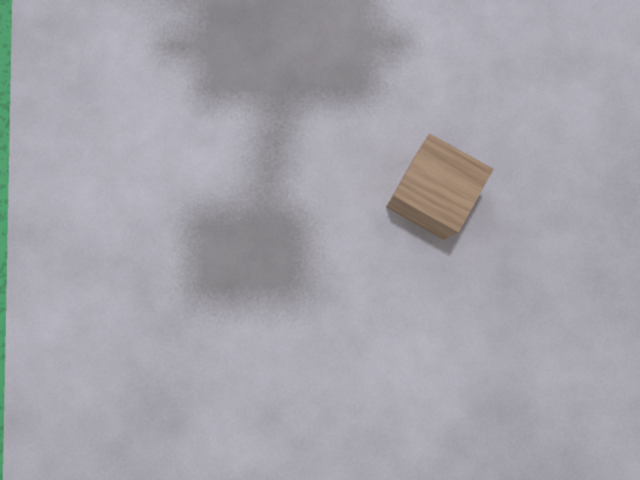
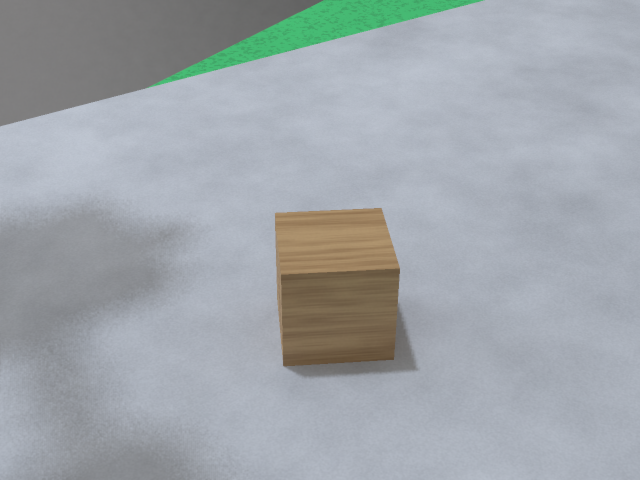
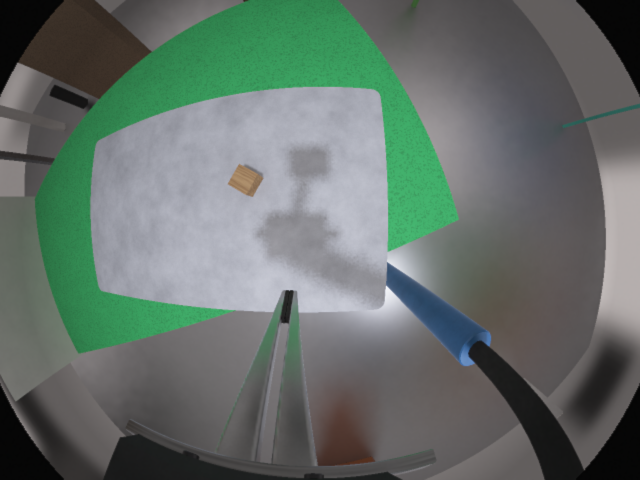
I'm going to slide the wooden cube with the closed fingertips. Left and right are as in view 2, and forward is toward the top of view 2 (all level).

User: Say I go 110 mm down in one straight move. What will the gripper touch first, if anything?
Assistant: Nothing
